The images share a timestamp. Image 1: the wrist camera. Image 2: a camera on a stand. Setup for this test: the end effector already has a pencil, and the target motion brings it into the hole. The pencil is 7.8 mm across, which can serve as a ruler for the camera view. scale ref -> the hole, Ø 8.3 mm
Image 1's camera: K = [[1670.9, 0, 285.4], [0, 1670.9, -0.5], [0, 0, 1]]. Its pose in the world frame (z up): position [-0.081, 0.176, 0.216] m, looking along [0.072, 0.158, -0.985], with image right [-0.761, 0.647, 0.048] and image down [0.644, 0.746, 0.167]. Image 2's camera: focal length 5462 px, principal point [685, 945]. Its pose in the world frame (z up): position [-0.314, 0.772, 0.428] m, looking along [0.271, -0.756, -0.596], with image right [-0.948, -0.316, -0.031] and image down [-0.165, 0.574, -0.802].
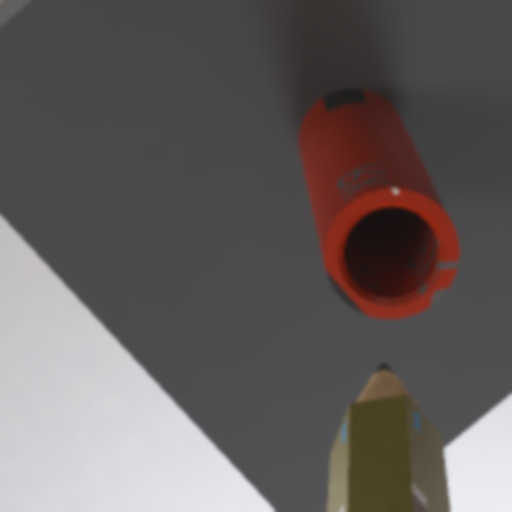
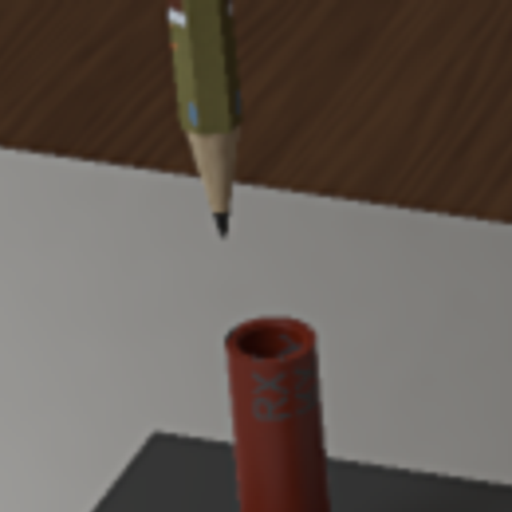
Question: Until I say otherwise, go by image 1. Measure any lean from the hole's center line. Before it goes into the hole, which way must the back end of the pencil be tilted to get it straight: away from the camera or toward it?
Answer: The back end must be tilted 3° away from the camera.
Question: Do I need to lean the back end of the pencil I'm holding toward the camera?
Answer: No.
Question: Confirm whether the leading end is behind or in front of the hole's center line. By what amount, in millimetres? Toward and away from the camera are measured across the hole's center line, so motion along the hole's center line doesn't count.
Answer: Behind, 3.3 mm
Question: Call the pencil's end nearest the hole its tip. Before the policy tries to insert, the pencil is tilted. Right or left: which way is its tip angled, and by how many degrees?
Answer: Right, 5 degrees
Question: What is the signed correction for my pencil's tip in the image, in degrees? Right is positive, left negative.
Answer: -5°
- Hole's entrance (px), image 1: [391, 254]
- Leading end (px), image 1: [384, 367]
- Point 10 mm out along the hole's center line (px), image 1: [405, 293]
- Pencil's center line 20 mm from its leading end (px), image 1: [387, 474]
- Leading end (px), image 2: [223, 237]
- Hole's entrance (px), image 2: [270, 339]
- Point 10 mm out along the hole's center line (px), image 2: [264, 270]
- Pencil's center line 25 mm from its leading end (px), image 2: [204, 49]
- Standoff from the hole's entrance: 15.1 mm
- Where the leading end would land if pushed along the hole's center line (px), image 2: [233, 341]
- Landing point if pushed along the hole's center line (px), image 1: [365, 300]
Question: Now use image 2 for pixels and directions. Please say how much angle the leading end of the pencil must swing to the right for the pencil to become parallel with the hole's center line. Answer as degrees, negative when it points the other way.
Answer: -1
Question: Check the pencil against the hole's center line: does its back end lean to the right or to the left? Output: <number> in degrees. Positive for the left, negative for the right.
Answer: 1
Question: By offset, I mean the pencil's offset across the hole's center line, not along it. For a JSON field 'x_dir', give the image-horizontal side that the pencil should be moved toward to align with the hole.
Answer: right
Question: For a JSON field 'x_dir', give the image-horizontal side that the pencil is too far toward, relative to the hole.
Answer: left
